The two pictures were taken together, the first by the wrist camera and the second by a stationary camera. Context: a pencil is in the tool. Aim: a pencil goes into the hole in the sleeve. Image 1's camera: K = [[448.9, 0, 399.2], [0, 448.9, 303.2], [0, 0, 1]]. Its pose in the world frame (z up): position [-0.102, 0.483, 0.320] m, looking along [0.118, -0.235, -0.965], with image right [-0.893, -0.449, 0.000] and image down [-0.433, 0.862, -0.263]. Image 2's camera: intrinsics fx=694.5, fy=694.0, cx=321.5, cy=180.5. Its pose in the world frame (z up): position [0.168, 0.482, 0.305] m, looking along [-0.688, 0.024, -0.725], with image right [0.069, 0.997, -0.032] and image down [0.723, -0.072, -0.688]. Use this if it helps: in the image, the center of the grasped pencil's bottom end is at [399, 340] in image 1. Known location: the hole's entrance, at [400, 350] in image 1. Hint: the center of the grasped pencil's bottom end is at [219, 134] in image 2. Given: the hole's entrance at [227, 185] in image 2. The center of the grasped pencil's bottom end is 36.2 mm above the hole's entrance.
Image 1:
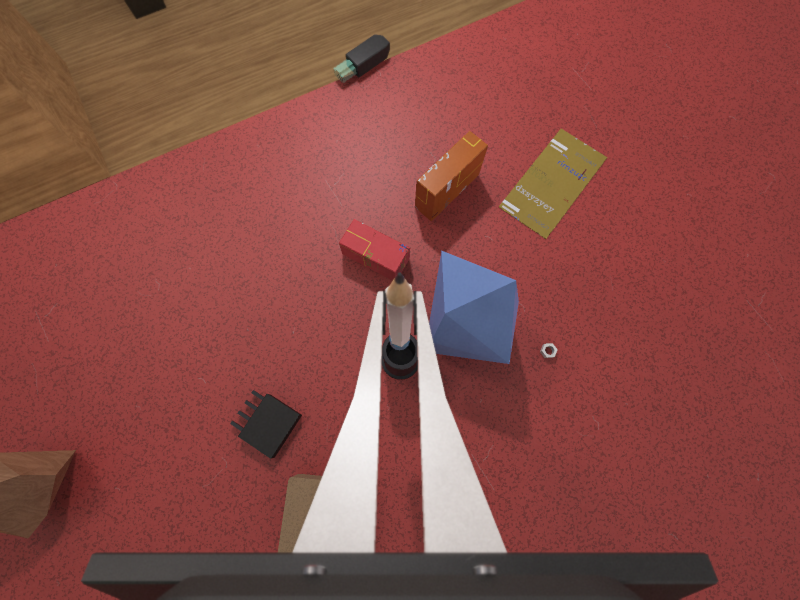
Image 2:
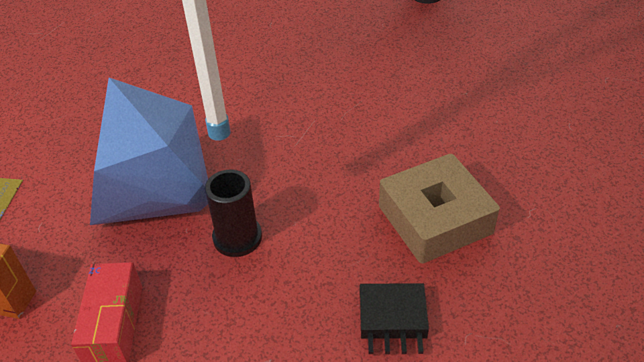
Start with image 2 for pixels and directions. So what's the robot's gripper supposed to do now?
It's lined up and straight, so slide it straight in.
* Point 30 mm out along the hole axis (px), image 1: [400, 341]
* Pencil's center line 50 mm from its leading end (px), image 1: [399, 319]
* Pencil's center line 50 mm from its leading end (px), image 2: [203, 48]
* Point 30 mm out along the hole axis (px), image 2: [219, 143]
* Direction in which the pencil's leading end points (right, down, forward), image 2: [0.03, 0.69, 0.73]
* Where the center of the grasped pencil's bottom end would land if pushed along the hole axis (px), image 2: [229, 185]
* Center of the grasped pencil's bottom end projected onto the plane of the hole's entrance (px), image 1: [399, 351]
